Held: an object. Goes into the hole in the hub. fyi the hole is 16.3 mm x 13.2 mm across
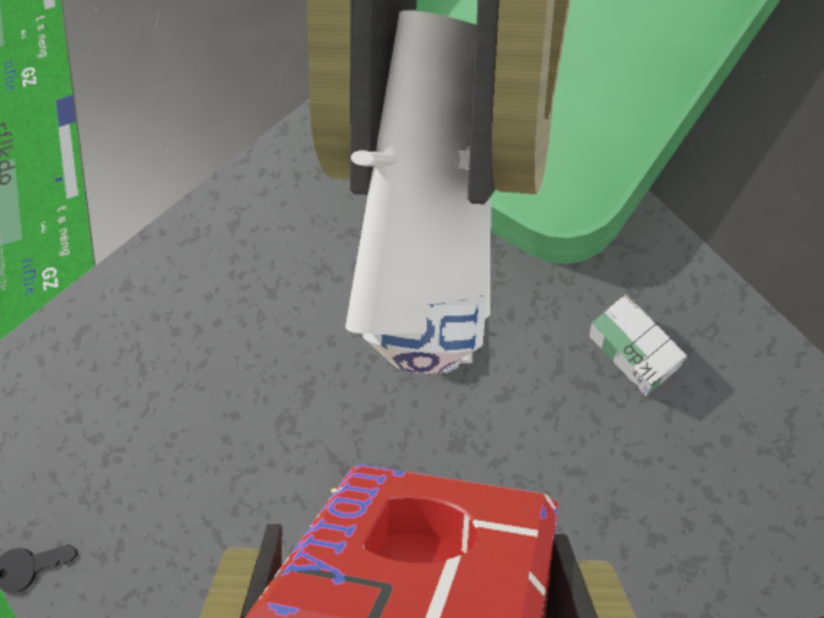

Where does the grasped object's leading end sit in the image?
(419, 366)
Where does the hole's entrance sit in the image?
(414, 526)
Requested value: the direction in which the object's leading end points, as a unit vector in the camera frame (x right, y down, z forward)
[-0.07, 0.98, 0.17]
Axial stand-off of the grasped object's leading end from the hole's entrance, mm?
23.0 mm
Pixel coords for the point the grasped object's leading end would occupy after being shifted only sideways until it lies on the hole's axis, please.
(424, 358)
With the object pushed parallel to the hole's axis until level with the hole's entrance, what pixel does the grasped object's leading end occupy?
(409, 539)
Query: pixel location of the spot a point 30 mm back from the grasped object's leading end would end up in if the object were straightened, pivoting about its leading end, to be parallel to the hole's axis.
(434, 107)
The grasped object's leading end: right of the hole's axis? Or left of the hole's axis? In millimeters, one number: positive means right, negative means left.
-0.5
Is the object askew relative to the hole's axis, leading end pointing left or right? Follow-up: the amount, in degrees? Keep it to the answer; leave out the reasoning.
left, 1°
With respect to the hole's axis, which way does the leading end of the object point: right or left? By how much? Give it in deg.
left, 1°
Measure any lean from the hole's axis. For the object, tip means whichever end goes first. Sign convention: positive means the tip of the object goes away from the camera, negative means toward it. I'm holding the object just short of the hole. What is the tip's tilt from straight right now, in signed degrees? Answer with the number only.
-5
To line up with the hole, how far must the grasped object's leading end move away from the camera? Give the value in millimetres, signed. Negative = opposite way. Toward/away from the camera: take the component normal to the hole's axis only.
3.1
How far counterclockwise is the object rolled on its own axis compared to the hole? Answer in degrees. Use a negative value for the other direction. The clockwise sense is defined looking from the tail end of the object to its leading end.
-24
